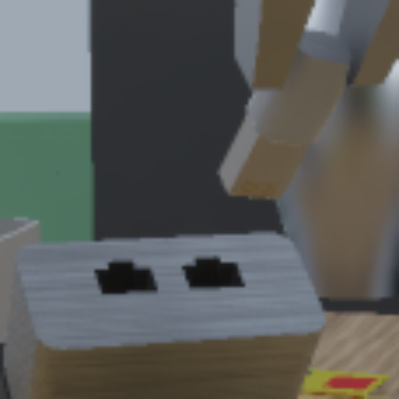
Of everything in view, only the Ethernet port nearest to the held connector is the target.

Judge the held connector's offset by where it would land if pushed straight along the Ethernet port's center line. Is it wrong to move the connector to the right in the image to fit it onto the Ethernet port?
Yes

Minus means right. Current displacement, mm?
-2.1 mm

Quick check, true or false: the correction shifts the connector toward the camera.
False

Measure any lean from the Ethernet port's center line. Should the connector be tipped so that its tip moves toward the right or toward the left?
Its tip should move toward the right.

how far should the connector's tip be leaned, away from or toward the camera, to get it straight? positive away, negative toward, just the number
+6°
